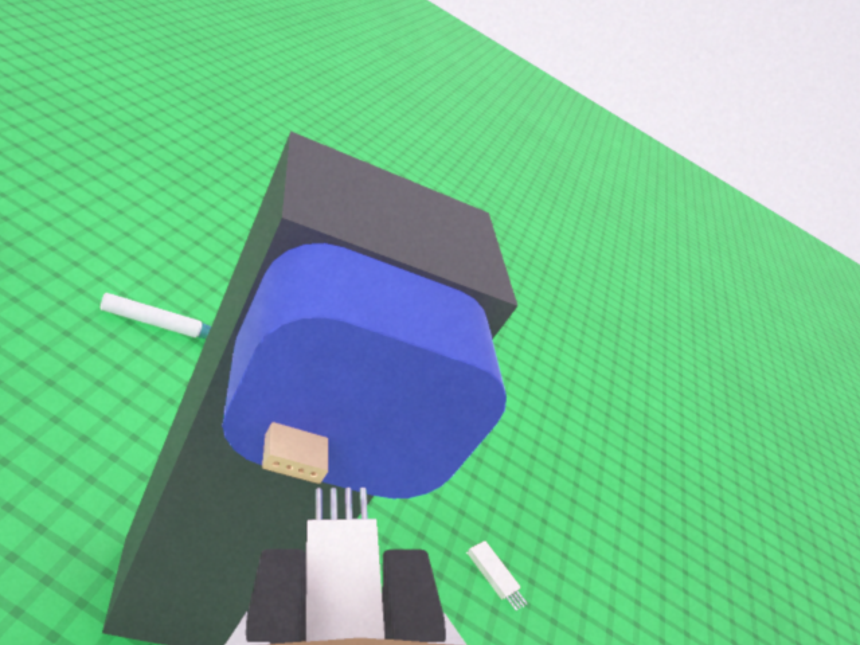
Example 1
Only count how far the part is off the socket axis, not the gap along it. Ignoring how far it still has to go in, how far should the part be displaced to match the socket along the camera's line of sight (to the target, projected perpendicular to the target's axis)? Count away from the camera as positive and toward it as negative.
+7.6 mm
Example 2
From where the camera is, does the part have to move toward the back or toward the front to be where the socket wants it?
back
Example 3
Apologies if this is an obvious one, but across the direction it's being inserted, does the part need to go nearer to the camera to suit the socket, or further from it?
further
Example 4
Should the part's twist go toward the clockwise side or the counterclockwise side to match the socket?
clockwise
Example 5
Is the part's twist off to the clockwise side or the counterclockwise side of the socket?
counterclockwise
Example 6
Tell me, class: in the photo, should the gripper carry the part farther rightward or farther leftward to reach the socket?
It should carry it farther leftward.
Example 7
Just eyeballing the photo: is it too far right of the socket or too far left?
It's too far right.
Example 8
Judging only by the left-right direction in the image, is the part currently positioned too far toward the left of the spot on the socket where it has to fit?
No
